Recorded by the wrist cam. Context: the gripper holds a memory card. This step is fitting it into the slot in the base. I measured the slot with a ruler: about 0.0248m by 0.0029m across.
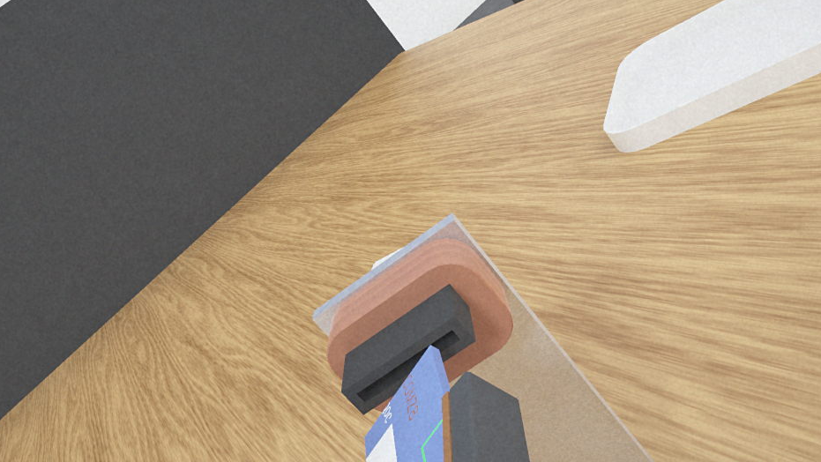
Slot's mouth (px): x=407, y=367
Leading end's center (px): x=401, y=393
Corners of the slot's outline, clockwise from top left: x=356, y=393, x=452, y=329, x=460, y=339, x=365, y=402
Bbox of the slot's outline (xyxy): [356, 329, 460, 402]
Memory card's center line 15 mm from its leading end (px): x=408, y=438
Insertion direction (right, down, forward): [-0.04, -0.37, 0.93]
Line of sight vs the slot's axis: 35 degrees
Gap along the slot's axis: 4.8 mm
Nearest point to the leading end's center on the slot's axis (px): x=408, y=381
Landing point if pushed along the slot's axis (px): x=401, y=379

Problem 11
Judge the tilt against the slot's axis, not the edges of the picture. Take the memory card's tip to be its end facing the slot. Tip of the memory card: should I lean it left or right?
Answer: Right.

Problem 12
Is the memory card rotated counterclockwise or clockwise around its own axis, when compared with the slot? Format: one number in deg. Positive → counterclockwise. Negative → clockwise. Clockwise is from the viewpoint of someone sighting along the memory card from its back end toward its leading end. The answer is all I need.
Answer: 19

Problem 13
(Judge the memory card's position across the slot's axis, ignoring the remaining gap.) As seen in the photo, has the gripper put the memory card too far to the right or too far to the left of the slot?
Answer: It has put it too far to the left.

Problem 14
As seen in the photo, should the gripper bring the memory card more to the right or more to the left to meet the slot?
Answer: It should bring it more to the right.

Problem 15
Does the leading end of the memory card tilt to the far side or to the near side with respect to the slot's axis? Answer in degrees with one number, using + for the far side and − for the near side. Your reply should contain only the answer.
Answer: 5

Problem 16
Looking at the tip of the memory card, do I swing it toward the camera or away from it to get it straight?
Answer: Toward
